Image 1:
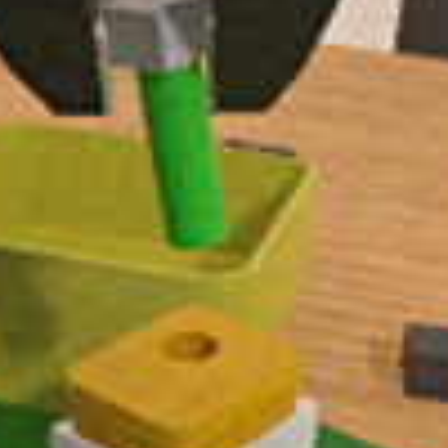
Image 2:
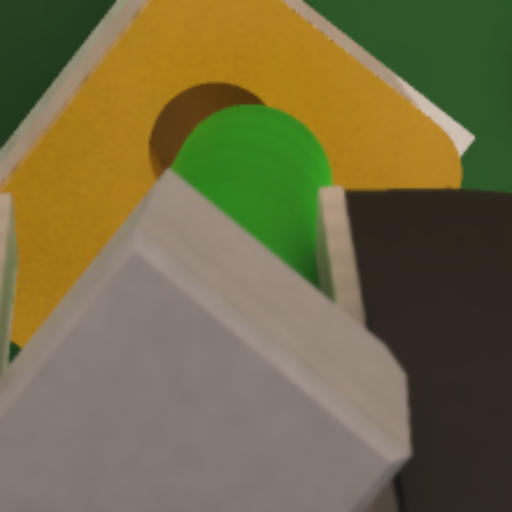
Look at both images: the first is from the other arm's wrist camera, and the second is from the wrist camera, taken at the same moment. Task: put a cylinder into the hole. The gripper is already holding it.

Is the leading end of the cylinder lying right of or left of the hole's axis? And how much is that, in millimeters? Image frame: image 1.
1.7 mm right
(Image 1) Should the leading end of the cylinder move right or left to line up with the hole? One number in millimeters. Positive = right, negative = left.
-1.7
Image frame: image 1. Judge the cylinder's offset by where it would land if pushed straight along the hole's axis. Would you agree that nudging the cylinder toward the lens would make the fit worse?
No
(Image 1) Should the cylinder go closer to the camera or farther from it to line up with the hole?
Closer
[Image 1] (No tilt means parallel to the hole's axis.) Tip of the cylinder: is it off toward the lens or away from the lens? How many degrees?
Away from the lens, 3°
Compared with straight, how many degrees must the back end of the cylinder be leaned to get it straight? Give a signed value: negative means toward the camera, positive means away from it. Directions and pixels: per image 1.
+3°
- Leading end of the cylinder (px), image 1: x=197, y=236
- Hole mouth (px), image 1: x=189, y=346
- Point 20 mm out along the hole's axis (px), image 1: x=187, y=239
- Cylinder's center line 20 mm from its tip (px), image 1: x=177, y=124
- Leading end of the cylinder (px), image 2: x=252, y=183
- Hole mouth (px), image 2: x=216, y=149
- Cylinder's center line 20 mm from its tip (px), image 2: x=221, y=286
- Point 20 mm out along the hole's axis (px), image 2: x=228, y=205
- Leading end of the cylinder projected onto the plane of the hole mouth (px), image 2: x=236, y=131
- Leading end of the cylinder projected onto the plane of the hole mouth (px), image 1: x=199, y=342
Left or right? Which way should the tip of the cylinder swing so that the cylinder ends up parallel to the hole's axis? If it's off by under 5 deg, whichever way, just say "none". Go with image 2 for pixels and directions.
Left
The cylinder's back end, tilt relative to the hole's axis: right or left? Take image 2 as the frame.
Left
